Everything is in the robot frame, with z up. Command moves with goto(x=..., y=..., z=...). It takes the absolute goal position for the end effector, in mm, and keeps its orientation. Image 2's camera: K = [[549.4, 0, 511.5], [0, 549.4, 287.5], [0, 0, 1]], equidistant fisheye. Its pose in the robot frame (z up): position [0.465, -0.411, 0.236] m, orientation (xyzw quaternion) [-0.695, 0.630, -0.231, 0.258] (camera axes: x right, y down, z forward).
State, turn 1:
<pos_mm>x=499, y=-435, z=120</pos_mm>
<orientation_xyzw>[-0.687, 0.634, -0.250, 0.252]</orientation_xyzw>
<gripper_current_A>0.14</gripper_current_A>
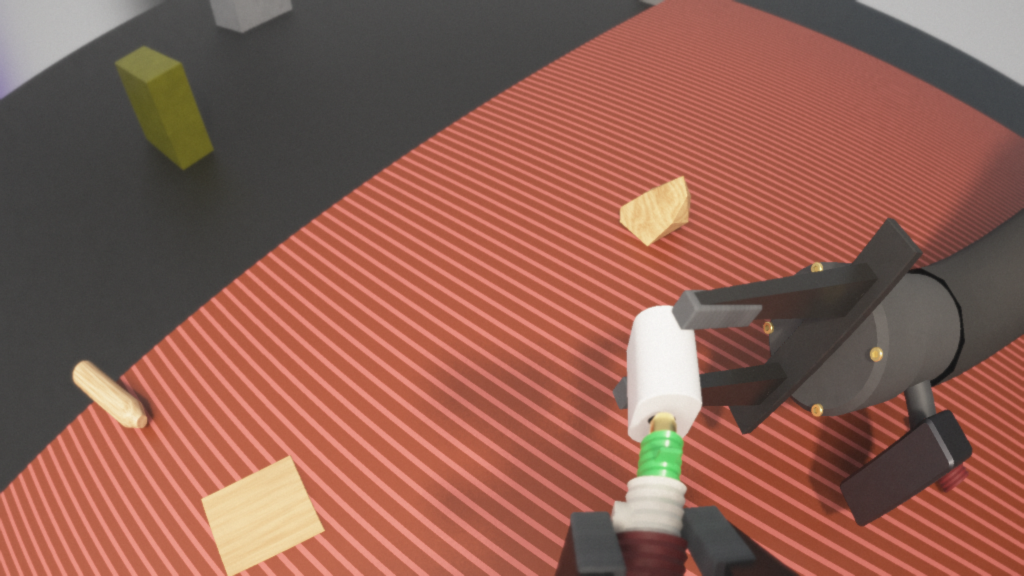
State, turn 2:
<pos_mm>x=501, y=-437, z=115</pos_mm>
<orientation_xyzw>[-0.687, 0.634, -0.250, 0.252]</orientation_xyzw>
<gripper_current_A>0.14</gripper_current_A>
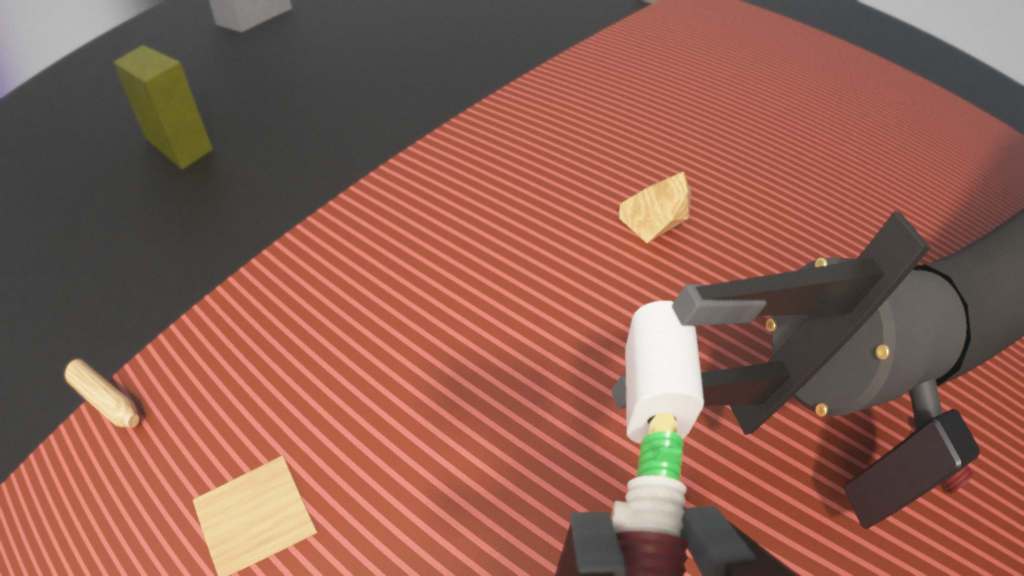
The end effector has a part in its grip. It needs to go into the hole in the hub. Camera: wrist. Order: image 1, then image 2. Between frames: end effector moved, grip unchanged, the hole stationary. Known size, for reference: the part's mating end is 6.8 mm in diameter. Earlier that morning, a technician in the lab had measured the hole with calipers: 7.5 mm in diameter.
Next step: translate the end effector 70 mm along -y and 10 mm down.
goto(x=501, y=-507, z=105)

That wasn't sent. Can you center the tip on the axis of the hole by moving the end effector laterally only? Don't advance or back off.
goto(x=501, y=-437, z=112)
